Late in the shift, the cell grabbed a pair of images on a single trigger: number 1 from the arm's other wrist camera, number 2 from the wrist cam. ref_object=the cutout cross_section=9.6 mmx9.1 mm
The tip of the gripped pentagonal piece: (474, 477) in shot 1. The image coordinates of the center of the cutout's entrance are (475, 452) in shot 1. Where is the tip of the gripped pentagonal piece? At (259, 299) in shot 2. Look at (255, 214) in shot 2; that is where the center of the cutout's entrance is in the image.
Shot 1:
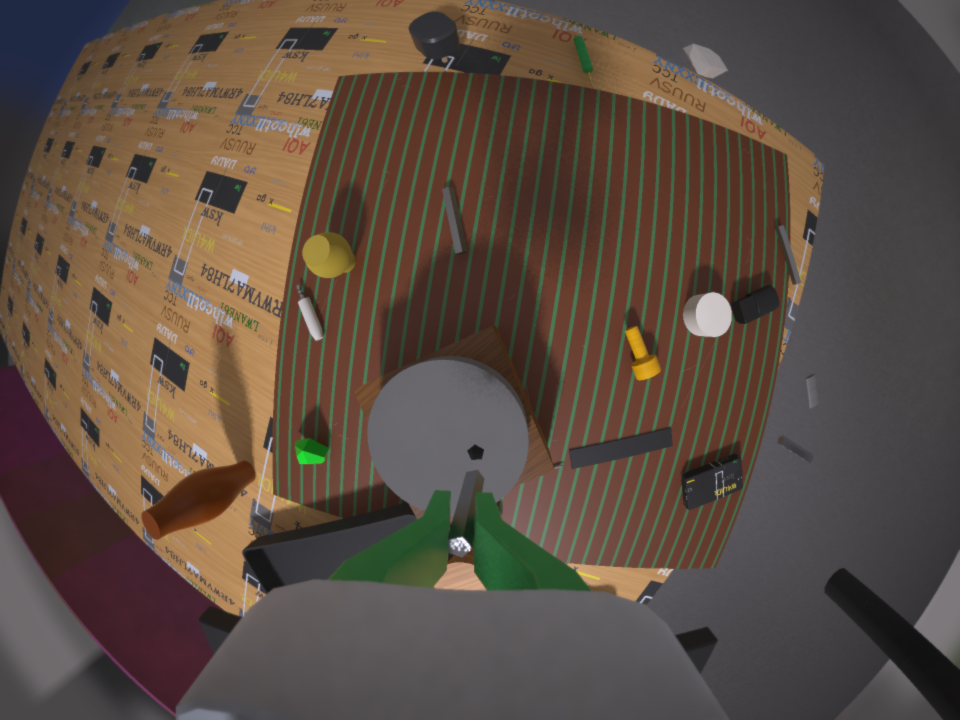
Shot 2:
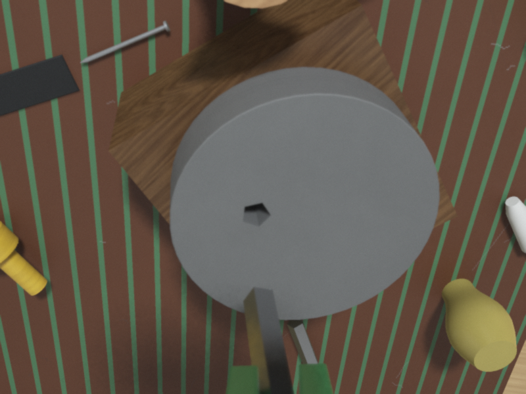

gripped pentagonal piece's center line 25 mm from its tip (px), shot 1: (467, 507)
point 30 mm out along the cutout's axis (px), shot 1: (469, 473)
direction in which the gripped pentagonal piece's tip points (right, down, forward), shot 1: [0.09, -0.17, 0.98]
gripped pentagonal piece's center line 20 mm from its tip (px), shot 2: (268, 349)
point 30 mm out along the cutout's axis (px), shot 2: (266, 273)
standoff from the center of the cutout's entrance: 38.6 mm
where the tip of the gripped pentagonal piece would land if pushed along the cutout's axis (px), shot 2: (246, 219)
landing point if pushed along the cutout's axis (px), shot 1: (481, 450)

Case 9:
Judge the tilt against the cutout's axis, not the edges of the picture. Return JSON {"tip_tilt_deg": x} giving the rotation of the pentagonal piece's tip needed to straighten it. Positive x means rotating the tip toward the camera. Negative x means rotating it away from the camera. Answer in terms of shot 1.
{"tip_tilt_deg": -5}

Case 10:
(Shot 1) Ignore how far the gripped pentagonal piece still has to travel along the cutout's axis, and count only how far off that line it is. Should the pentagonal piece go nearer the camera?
No

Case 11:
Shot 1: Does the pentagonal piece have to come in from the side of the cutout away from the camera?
No

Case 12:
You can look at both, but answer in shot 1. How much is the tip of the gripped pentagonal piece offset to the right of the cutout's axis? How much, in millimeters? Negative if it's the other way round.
2.7

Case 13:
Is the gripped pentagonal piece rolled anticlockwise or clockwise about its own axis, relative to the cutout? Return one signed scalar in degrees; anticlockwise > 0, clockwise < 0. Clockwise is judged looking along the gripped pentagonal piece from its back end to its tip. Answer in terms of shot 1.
-27

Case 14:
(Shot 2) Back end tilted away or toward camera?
toward

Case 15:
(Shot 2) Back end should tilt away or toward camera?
away
